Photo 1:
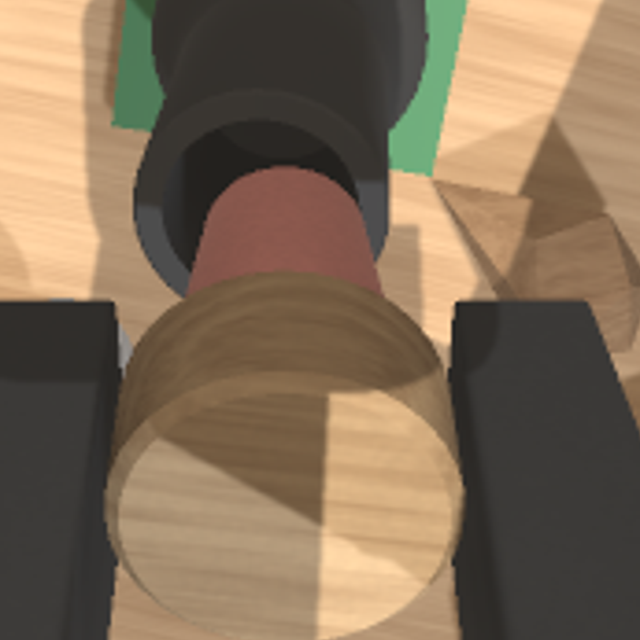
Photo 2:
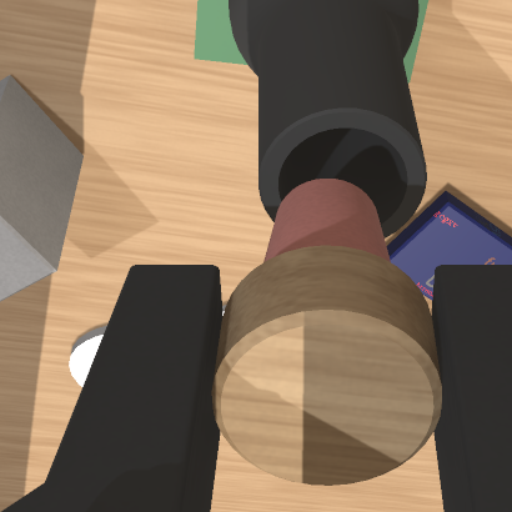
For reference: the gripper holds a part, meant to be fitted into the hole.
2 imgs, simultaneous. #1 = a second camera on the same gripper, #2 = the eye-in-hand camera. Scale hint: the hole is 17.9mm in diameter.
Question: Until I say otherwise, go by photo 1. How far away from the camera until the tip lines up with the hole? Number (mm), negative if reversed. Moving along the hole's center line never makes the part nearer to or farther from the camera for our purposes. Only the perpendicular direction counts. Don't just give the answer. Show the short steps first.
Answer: Photo 1: tip at [284, 237], hole at [260, 212]
Photo 2: tip at [327, 224], hole at [343, 184]
Let g be the gap along the axis, d the offset away from photo 1's camera, and s the offset to the right in photo 1
s ≈ 2.4 mm
In photo 1 it looks 1.8 mm out along the axis: 0.4 g + 0.92 d - 0.02 s = 1.8
In photo 2 it looks 5.0 mm out along the axis: 0.57 g - 0.8 d - 0.19 s = 5.0
Solving: g = 7.7 mm, d = -1.3 mm
Answer: 1.3
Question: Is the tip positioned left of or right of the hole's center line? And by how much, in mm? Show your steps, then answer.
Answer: Tip at [284, 237], hole at [260, 212]
Gap along the axis ≈ 7.7 mm
Pushed straight in, it lands at [289, 203]
Its miss has a component of 27.0 px right
Scale that way ≈ 11.17 px/mm
Offset = 27.0 / 11.17 = 2.4 mm
Answer: 2.4 mm right
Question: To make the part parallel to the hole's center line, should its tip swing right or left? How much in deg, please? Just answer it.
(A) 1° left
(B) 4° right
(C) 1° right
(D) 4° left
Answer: B
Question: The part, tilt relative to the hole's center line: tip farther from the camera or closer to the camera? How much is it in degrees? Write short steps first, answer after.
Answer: If it were straight, the part would be seen about 24° from end-on
It's seen about 30° from end-on
Its rear end leans 30 - 24 = 6° farther from the camera, so its tip points closer to the camera
Answer: 6° closer
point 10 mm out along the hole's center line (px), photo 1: [252, 259]
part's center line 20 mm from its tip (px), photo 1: [284, 373]
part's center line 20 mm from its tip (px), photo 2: [327, 311]
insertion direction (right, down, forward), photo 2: [-0.05, -0.69, 0.73]
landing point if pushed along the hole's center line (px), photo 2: [324, 191]
